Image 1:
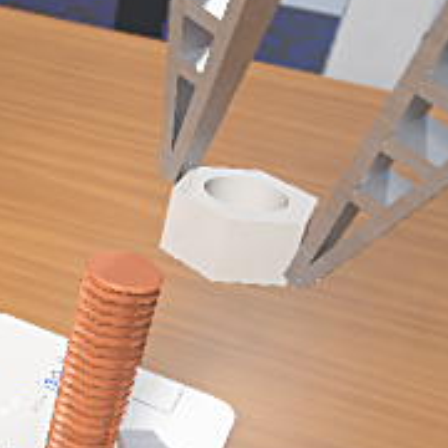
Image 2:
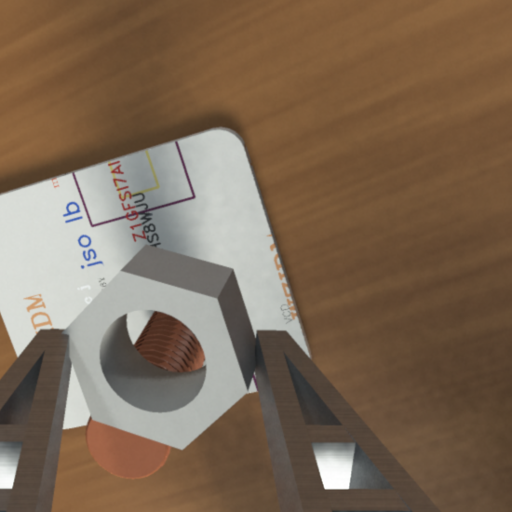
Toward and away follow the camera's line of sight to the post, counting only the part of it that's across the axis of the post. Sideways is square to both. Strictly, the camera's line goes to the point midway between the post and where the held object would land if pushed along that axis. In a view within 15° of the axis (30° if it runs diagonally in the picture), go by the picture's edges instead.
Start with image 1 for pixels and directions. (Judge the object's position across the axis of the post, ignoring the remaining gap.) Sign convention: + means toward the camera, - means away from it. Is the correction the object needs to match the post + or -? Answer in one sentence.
The correction is +.
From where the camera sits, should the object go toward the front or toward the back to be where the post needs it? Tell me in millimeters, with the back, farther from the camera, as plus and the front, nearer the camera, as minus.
-16 mm
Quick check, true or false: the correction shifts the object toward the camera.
True
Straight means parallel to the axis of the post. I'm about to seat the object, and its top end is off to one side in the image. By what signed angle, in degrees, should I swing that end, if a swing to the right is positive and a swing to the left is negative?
2°
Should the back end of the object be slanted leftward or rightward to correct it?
It should be slanted rightward.
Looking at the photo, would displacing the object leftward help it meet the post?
Yes
